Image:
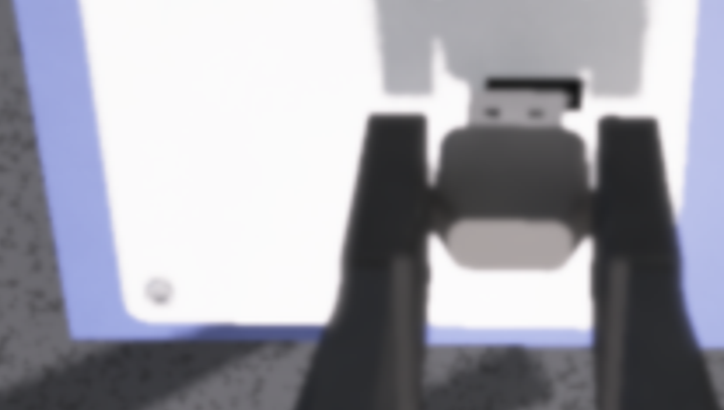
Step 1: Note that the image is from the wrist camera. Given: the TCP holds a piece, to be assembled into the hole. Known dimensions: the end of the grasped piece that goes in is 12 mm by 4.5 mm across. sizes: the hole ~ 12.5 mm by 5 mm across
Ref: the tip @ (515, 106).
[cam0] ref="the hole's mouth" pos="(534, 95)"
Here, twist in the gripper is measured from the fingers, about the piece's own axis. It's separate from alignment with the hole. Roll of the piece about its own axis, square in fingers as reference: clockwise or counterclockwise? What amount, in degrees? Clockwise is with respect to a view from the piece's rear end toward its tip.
0°

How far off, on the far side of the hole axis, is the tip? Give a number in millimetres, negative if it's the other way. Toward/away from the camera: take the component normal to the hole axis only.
-0.1

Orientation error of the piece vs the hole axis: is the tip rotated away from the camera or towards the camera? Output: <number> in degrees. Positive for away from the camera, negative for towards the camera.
-3
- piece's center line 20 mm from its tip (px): (511, 192)
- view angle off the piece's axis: 29°
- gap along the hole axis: 3.5 mm
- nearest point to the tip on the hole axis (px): (534, 107)
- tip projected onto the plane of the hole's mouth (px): (515, 94)
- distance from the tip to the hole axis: 2.4 mm
